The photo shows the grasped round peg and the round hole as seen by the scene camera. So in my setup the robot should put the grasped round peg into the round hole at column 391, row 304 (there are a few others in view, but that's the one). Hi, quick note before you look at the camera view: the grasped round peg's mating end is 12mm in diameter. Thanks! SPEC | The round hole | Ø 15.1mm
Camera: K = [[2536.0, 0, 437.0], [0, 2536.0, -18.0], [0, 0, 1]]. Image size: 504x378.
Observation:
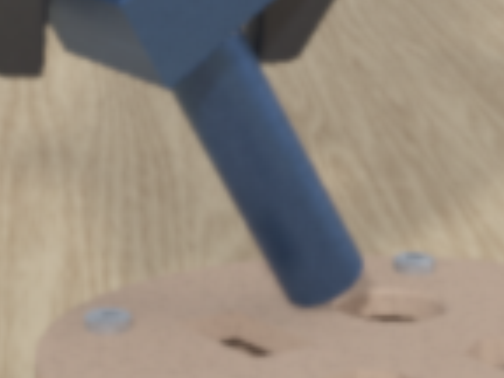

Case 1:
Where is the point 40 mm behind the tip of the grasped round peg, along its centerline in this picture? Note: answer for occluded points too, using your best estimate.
(202, 54)
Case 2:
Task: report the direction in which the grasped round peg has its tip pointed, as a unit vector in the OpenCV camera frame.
[0.37, 0.77, 0.52]
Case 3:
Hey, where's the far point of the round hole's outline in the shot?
(390, 289)
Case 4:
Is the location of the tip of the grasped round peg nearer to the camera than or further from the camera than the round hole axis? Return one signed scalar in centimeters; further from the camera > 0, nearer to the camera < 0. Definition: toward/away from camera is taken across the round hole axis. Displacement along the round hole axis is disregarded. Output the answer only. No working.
-0.2
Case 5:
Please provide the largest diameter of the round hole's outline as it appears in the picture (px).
109 px
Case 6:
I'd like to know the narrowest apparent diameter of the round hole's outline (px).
30 px
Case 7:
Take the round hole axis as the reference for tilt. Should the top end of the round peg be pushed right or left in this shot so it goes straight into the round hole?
Right.
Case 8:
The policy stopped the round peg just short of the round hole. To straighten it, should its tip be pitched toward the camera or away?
Its tip should be pitched toward the camera.
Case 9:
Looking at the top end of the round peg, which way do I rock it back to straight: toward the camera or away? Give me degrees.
Away from the camera, 25°
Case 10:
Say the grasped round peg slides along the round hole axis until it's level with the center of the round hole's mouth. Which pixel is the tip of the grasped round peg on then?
(323, 307)
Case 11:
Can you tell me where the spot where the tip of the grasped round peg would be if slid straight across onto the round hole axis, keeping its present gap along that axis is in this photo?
(392, 273)
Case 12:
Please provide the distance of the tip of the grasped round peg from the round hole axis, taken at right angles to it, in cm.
1.0 cm
